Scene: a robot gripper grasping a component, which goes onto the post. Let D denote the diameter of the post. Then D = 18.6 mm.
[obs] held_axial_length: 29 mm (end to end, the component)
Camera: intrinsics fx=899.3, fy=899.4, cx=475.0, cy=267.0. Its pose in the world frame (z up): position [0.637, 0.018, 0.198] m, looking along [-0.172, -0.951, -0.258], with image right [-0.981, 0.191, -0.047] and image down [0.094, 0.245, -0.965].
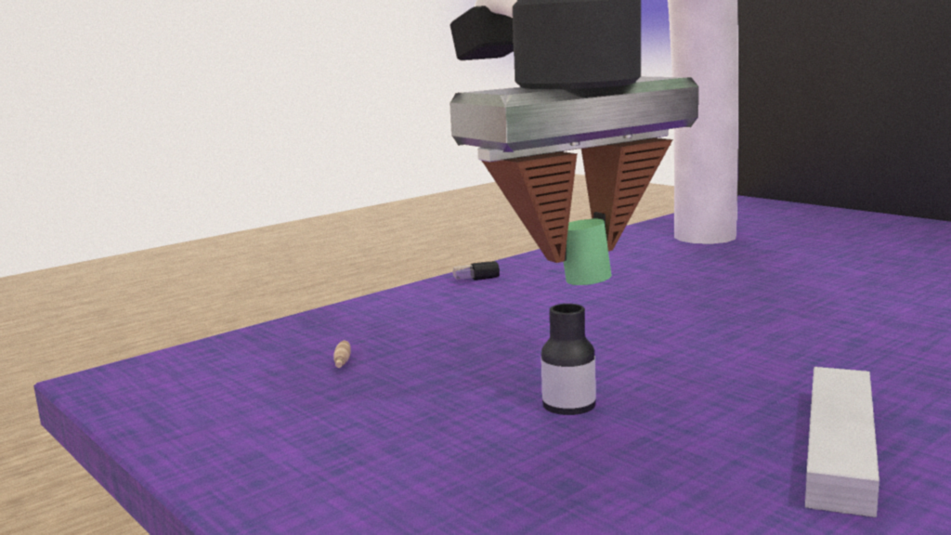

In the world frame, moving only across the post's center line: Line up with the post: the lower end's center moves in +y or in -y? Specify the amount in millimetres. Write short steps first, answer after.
Move right ≈ -11.7 mm, along [-0.96, 0.29, 0.00]
Move away from the camera ≈ -10.0 mm, along [-0.29, -0.96, 0.00]
y: -11.7 × 0.29 + -10.0 × -0.96 = 6.2 mm
Answer: 6.2 mm +y
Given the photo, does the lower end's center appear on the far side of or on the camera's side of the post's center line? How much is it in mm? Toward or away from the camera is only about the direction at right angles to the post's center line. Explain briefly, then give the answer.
Lower end at [588, 278], post at [567, 308]
Gap along the axis ≈ 13.1 mm
Pushed straight on, it lands at [589, 302]
Its miss has a component of 5.8 px away from the camera
Scale that way ≈ 0.57 px/mm
Offset = 5.8 / 0.57 = 10.2 mm
Answer: 10.2 mm to the far side
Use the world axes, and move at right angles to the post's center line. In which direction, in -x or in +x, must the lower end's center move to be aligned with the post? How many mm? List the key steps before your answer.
Move right ≈ -11.7 mm, along [-0.96, 0.29, 0.00]
Move away from the camera ≈ -10.0 mm, along [-0.29, -0.96, 0.00]
x: -11.7 × -0.96 + -10.0 × -0.29 = 14.1 mm
Answer: 14.1 mm +x
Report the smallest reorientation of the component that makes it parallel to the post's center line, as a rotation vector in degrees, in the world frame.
[-2, -7, 0]
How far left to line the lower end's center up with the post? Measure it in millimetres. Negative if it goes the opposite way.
11.7
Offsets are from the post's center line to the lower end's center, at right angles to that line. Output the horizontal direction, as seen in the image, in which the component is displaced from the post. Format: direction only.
right
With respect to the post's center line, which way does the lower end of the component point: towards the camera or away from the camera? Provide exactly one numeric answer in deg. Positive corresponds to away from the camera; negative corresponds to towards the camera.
0
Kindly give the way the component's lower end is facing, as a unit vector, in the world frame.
[-0.12, 0.04, -0.99]
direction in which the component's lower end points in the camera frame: [0.17, 0.96, 0.24]
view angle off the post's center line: 72°
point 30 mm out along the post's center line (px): [565, 252]
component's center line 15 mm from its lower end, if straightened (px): [588, 251]
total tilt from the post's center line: 7°
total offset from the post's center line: 15.4 mm
